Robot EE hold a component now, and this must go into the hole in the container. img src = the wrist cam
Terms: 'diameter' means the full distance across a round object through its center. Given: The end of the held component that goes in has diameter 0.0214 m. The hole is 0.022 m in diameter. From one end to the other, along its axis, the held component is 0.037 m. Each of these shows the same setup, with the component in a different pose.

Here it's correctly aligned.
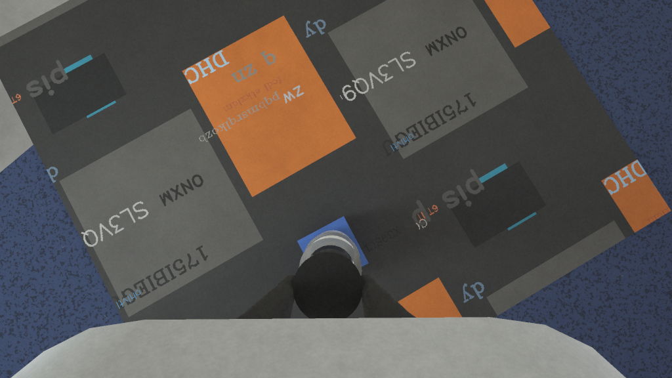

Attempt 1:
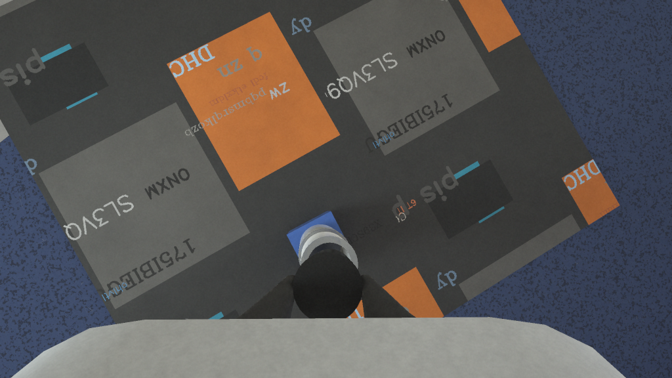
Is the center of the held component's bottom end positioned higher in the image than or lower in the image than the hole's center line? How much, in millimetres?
0.6 mm higher
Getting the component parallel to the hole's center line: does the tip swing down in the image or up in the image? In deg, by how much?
2.1° up
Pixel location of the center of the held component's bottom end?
(329, 272)

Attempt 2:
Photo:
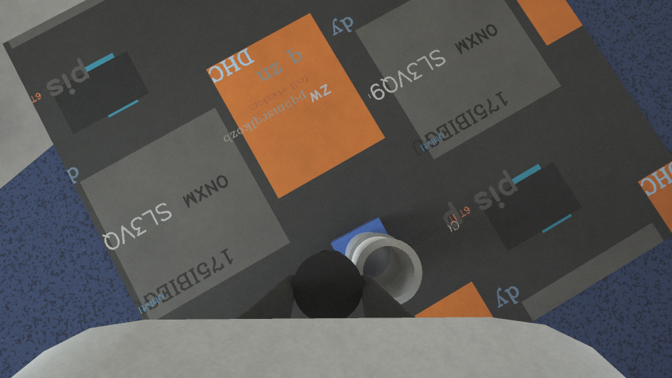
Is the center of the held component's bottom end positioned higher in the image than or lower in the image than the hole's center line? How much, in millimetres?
0.6 mm lower
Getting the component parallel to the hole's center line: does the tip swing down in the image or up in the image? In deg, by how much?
0.0°
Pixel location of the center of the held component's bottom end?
(329, 273)

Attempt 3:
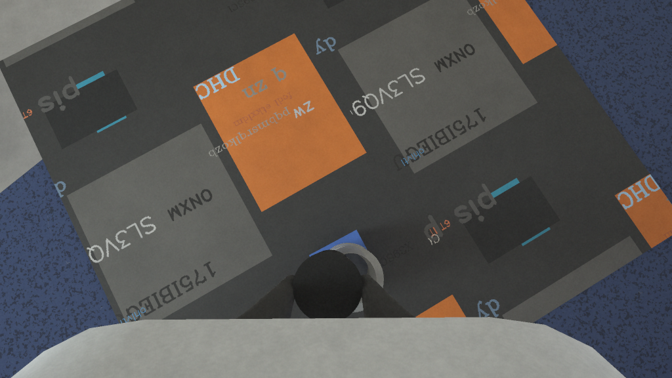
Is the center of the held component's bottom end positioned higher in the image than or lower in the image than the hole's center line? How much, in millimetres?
2.5 mm higher
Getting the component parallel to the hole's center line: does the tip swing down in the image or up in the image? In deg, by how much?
2.8° down
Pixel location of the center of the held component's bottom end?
(330, 273)

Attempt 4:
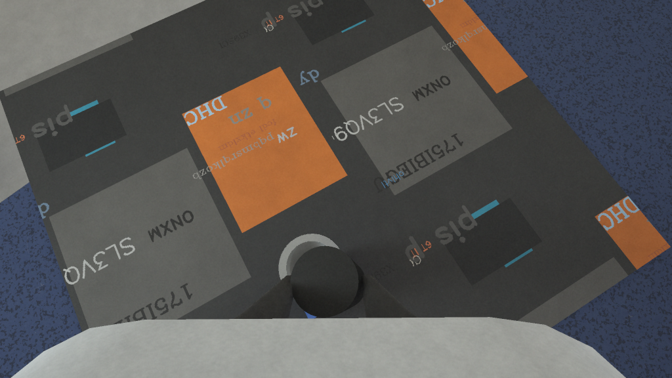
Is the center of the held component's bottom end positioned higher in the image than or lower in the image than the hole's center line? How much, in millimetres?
7.5 mm lower
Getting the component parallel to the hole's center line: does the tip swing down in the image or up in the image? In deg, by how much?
1.5° down
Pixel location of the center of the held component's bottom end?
(342, 283)

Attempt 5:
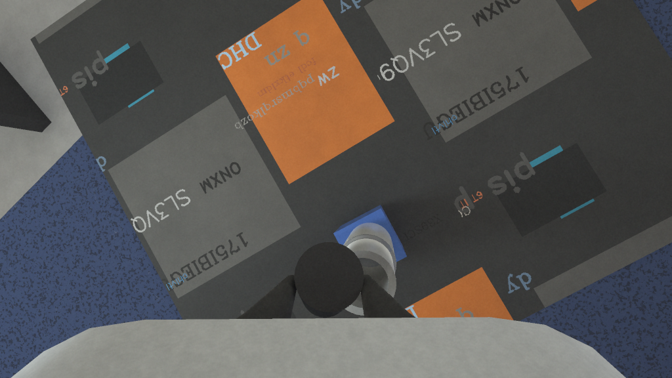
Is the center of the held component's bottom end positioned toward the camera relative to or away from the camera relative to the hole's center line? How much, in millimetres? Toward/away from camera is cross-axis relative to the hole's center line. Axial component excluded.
6.7 mm away
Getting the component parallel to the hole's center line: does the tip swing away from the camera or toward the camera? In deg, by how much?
25.7° toward
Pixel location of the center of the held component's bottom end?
(325, 292)

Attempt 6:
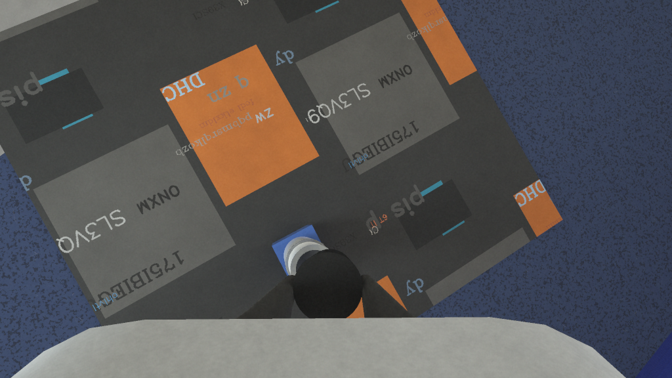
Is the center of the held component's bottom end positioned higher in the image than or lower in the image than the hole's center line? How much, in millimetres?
5.2 mm higher
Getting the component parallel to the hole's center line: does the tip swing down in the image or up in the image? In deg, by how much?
0.4° down
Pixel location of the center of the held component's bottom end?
(329, 272)
